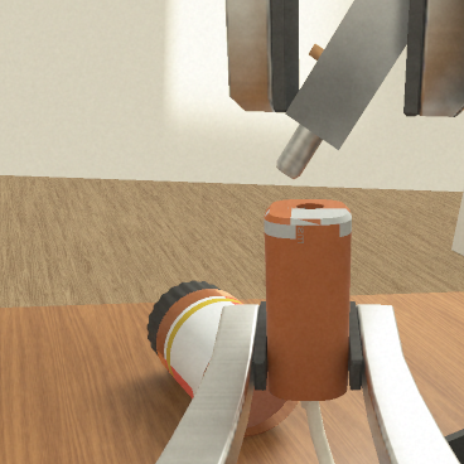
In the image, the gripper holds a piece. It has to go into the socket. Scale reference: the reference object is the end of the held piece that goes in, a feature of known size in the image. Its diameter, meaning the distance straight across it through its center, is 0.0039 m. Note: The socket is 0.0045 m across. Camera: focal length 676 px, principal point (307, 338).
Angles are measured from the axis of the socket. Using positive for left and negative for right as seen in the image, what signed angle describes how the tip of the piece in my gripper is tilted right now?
33°
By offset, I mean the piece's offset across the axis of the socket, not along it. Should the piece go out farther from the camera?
Yes
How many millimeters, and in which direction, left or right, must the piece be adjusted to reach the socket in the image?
3.7 mm, right
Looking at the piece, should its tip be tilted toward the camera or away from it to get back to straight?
away
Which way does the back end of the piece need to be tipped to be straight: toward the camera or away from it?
The back end needs to be tipped toward the camera.
